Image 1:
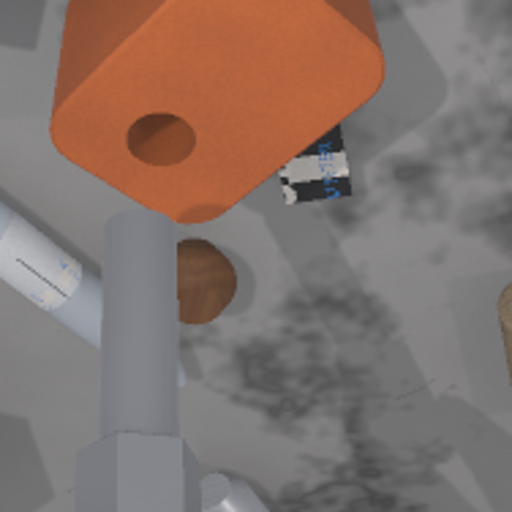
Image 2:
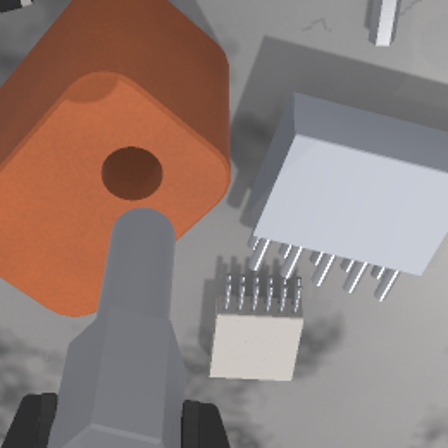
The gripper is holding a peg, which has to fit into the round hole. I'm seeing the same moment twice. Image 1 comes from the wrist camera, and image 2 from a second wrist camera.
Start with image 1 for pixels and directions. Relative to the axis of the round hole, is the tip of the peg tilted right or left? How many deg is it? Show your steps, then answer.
Tip at (140, 230)
30 mm back along its center line: (139, 393)
If it were straight, that would be at (134, 371)
The difference has a component of 5.3 px right
At about 6.92 px/mm, that's 5.3 / 6.92 = 0.8 mm
Its rear end leans asin(0.8 / 30) = 2° that way, so its tip points left
=> Left, 2 deg

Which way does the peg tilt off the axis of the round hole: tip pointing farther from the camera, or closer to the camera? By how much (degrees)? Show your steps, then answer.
If it were straight, the peg would be seen about 42° from end-on
It's seen about 53° from end-on
Its rear end leans 53 - 42 = 11° farther from the camera, so its tip points closer to the camera
=> Closer, 11 deg

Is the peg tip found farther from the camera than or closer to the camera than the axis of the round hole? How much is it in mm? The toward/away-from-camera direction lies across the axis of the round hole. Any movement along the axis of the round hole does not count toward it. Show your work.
Image 1: tip at (140, 230), round hole at (161, 139)
Image 2: tip at (143, 238), round hole at (131, 174)
Let g be the gap along the axis, d the offset away from image 1's camera, and s the offset to the right in image 1
s ≈ -3.0 mm
In image 1 it looks 14.8 mm out along the axis: 0.61 g + 0.79 d + 0.01 s = 14.8
In image 2 it looks 10.8 mm out along the axis: 0.56 g - 0.83 d + 0.03 s = 10.8
Solving: g = 22.0 mm, d = 1.8 mm
=> Farther, 1.8 mm
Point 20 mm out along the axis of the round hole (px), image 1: (159, 214)
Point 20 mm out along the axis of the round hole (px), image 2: (126, 238)
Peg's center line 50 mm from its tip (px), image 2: (123, 392)
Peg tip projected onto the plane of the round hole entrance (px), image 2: (147, 167)
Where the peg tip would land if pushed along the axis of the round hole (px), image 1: (143, 147)
